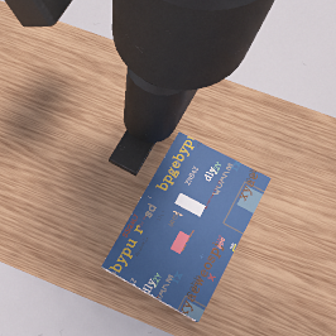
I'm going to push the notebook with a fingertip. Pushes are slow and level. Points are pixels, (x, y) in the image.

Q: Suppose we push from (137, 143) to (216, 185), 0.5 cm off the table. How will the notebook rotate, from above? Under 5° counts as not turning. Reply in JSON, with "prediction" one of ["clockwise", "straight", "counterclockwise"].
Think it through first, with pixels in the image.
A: In the image, it goes mostly right.
The center of mass is at (186, 222).
The push's line passes above the center of mass.
Pushing right, above the center of mass, turns it clockwise.
Answer: {"prediction": "clockwise"}
